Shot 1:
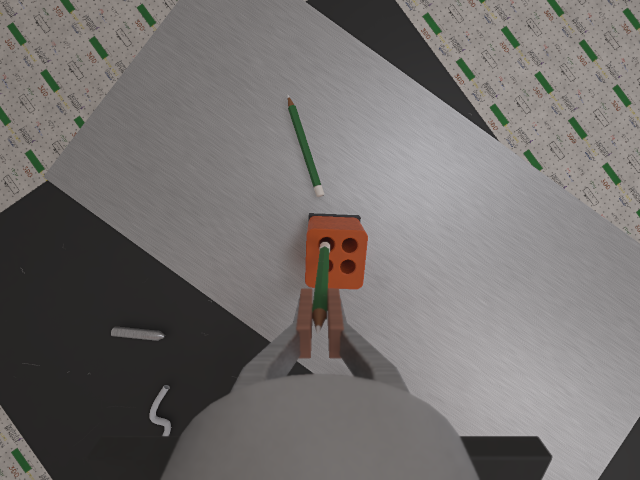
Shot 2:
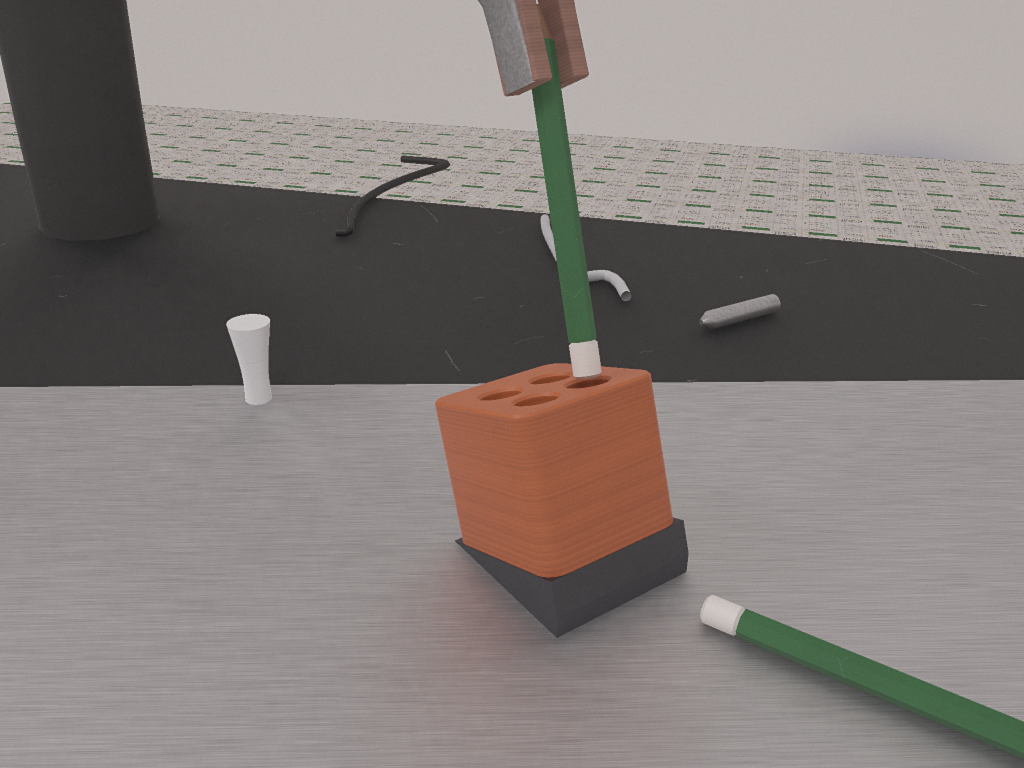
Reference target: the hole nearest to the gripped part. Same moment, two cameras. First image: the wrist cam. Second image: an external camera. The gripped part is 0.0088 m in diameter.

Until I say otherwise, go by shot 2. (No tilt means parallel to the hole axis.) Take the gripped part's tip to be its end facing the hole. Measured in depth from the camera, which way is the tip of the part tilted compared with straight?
Toward the camera
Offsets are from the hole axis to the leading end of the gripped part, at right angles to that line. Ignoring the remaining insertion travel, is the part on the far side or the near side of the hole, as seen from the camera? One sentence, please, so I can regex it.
It is on the far side.
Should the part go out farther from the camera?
No
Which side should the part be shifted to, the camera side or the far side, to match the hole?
The camera side, 1.5 mm.
